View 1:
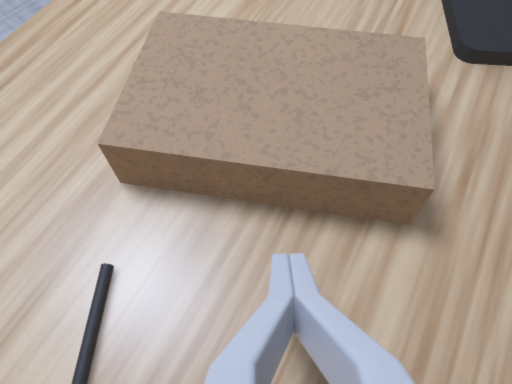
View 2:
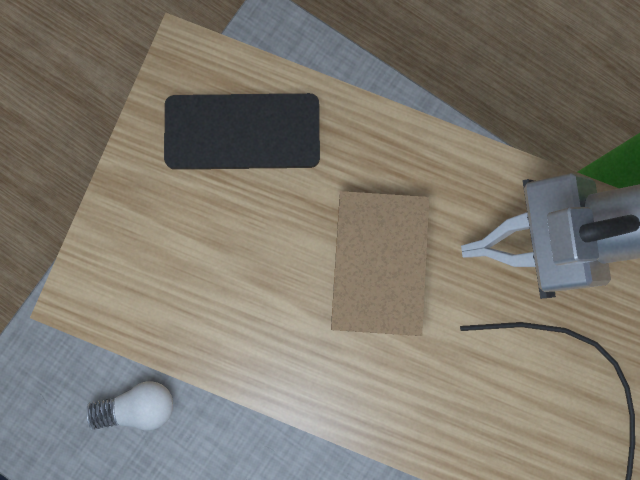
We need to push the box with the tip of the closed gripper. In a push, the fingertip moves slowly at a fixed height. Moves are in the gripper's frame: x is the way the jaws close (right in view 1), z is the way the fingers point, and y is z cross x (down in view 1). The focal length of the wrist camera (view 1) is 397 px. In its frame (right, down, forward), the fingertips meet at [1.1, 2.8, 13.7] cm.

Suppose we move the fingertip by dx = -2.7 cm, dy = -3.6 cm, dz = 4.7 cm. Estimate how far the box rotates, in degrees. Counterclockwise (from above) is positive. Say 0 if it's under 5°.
-15

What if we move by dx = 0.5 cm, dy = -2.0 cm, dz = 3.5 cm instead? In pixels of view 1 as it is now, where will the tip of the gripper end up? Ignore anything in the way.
[295, 181]

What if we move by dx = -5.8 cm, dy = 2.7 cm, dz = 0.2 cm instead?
[131, 333]
